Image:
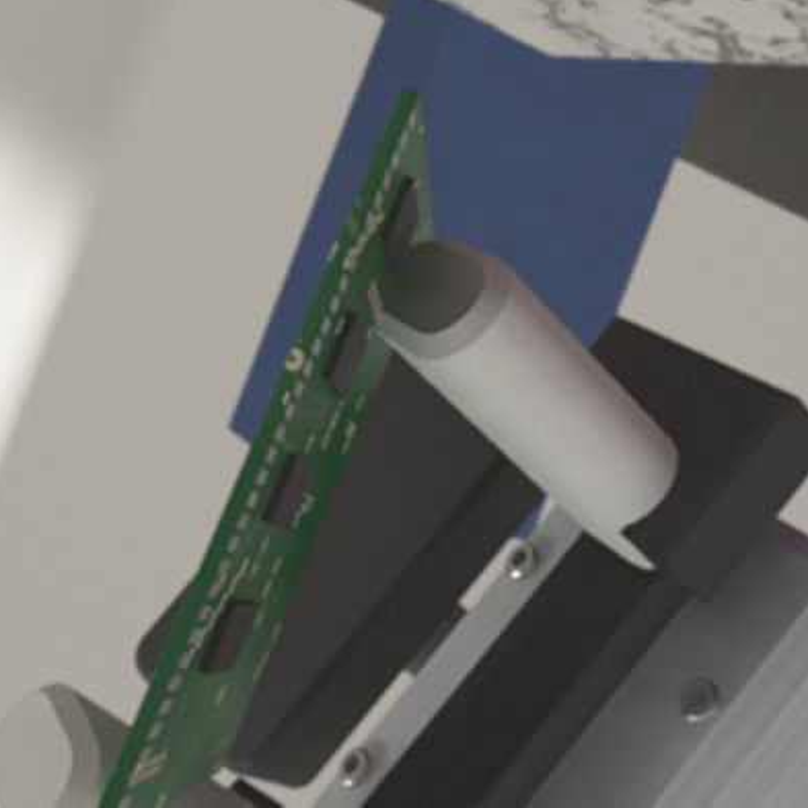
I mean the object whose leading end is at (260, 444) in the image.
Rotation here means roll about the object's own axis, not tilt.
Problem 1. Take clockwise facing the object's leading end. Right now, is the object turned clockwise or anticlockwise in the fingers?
anticlockwise
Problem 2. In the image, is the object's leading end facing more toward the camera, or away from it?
toward
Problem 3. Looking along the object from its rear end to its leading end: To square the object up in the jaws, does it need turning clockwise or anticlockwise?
anticlockwise
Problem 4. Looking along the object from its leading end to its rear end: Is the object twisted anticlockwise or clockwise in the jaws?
anticlockwise
